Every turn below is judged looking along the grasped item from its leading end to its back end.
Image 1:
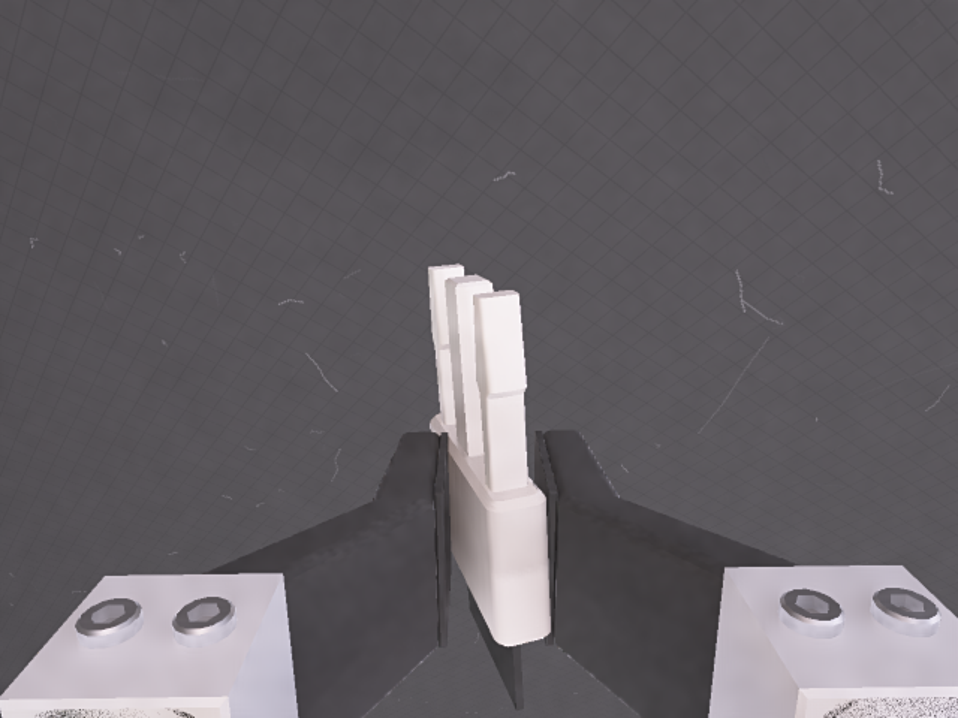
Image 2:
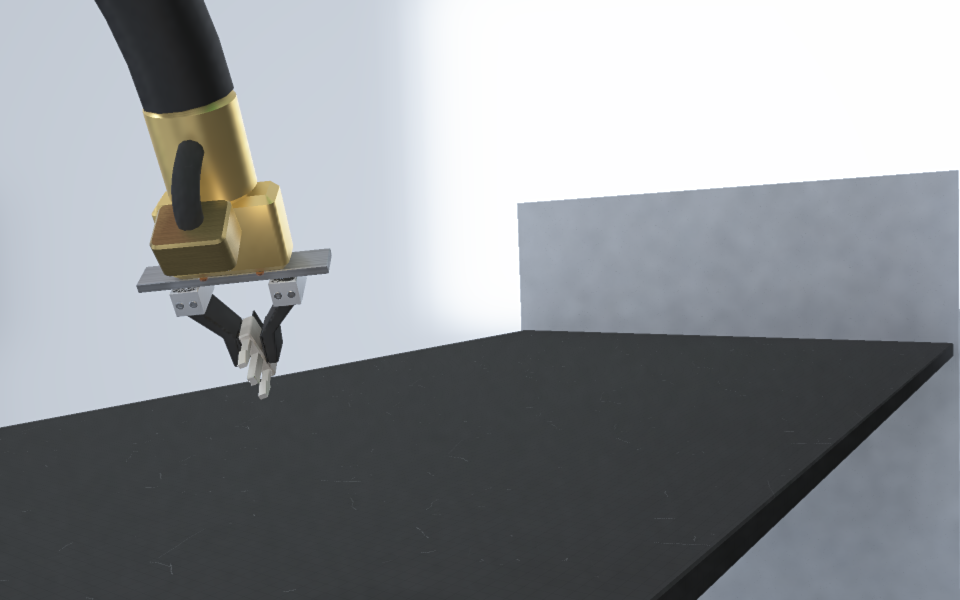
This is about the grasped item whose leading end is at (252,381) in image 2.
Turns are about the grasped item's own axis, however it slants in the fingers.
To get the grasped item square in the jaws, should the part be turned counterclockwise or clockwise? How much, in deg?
clockwise, 15.6 deg
